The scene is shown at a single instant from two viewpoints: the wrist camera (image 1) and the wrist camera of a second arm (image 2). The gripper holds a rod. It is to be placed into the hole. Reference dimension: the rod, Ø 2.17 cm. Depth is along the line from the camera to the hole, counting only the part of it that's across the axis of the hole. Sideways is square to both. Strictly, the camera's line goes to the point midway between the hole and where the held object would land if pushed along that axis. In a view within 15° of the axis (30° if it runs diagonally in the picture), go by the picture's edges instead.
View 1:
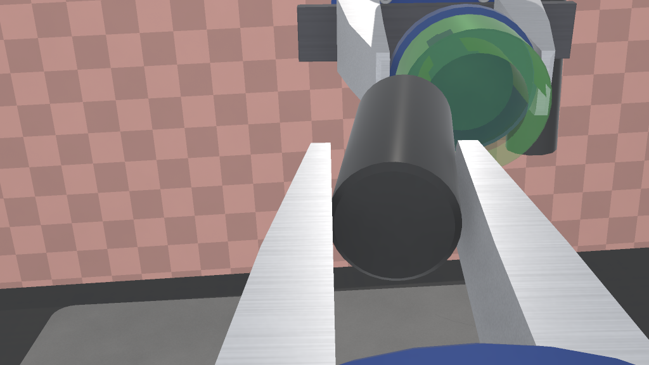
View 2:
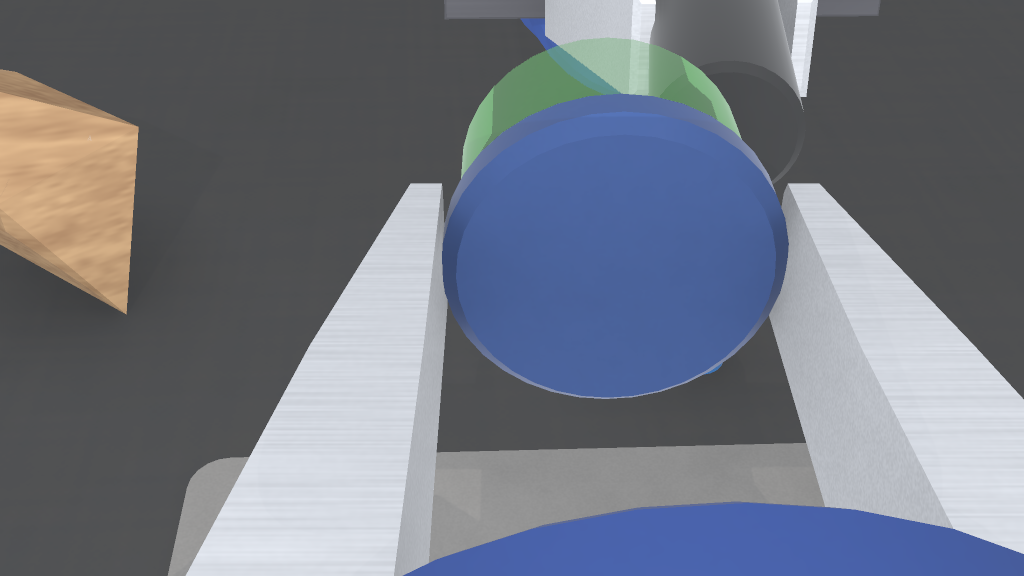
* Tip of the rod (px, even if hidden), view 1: (403, 119)
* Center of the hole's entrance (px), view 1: (475, 104)
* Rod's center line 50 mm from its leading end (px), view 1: (394, 218)
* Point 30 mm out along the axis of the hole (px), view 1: (501, 151)
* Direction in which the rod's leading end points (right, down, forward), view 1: [0.13, -0.41, 0.90]
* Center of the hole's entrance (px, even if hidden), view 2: (600, 167)
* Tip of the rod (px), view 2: (726, 137)
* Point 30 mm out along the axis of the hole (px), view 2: (587, 71)
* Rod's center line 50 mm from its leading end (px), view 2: (712, 3)
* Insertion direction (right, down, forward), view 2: [0.00, 0.58, -0.81]
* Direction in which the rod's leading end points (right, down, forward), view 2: [-0.11, 0.58, -0.81]
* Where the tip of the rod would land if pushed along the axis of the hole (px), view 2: (737, 169)
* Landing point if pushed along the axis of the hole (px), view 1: (400, 106)
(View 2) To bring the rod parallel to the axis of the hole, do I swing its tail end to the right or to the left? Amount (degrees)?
Left, 6°
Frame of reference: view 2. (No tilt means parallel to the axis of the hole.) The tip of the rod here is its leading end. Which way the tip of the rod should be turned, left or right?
It should be turned to the right.
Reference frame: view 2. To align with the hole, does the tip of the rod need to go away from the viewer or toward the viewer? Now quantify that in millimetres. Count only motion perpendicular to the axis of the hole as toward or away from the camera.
Toward, 5.3 mm
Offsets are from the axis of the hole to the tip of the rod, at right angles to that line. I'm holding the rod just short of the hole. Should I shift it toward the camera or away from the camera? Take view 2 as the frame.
I should shift it toward the camera.
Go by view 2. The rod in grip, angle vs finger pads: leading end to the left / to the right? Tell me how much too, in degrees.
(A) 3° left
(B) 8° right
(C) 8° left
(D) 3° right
C
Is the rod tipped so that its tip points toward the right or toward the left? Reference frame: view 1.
Its tip points toward the right.
